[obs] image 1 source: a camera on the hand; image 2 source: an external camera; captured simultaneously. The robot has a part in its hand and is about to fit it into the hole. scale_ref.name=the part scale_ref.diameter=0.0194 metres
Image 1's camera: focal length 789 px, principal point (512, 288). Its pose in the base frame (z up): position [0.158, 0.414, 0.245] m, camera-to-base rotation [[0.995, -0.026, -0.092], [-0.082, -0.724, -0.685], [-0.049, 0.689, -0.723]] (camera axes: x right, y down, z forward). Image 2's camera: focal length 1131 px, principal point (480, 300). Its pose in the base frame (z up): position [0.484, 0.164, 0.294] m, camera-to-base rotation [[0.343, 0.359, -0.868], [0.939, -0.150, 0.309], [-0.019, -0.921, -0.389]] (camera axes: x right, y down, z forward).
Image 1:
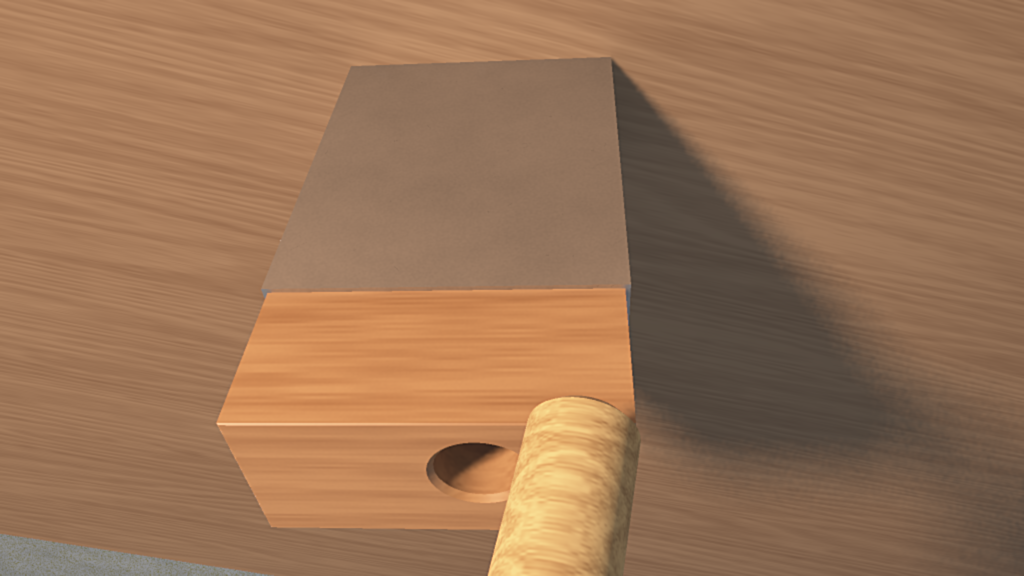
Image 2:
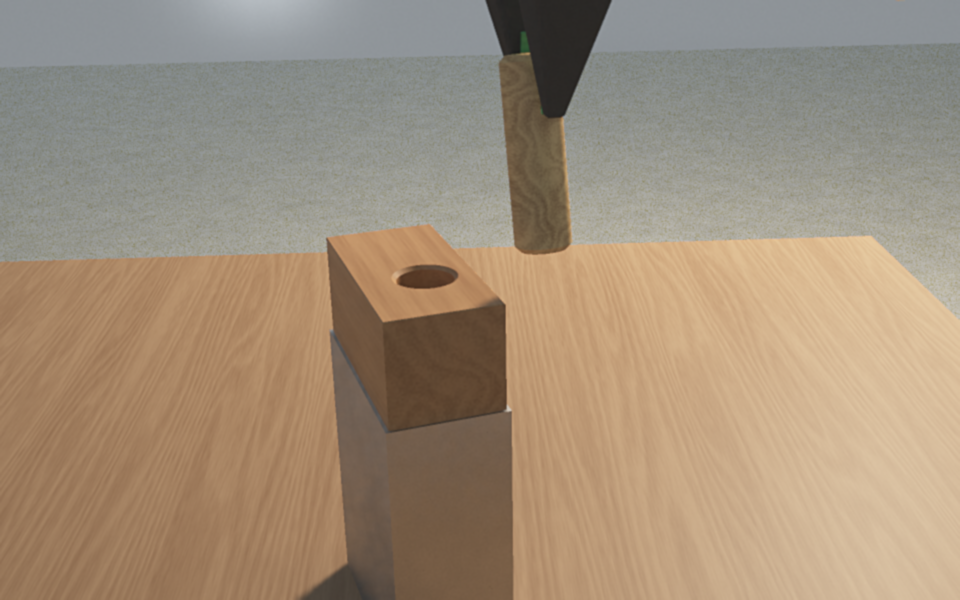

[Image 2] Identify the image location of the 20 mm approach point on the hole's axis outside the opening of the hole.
(422, 221)
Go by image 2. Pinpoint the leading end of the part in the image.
(543, 249)
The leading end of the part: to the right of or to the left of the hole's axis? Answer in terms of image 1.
Right
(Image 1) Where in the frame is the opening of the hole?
(479, 474)
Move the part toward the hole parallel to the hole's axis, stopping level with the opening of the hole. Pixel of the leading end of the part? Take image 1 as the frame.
(584, 367)
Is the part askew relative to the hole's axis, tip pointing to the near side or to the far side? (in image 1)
Near side
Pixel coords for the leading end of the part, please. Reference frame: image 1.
(585, 423)
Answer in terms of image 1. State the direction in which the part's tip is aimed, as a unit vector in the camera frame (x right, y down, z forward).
[0.22, -0.69, 0.69]
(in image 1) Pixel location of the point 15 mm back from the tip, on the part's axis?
(570, 500)
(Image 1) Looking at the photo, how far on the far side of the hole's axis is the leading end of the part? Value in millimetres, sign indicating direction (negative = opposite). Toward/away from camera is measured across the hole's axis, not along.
-37
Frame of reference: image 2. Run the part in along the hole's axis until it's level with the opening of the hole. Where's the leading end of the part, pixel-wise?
(543, 285)
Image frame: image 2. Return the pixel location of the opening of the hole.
(425, 276)
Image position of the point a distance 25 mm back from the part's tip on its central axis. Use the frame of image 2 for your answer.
(537, 175)
